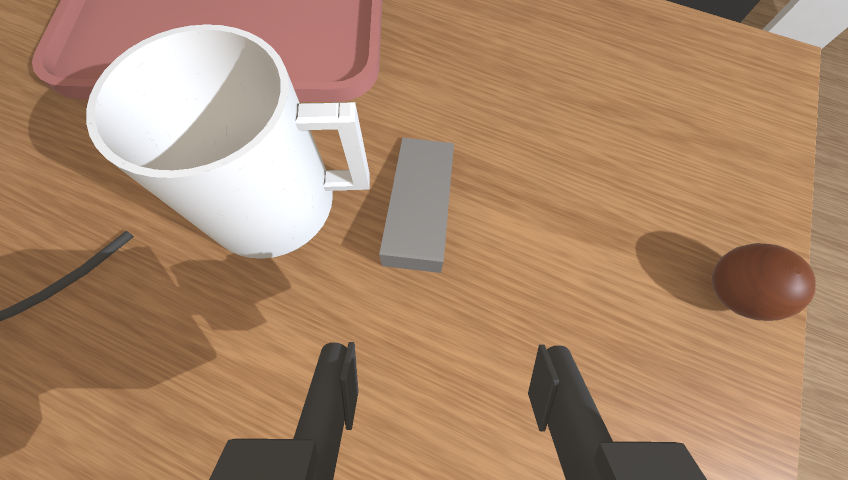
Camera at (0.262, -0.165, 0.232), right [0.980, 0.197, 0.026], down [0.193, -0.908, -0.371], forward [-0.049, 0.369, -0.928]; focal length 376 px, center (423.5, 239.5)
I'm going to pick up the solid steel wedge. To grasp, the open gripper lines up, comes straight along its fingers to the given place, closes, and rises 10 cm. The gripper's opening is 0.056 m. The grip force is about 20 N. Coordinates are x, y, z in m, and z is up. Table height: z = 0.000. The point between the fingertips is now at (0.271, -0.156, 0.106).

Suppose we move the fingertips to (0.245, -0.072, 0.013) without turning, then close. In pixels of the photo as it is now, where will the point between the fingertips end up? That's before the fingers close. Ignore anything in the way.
(416, 229)

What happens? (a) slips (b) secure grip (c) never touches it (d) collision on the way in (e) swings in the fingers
b
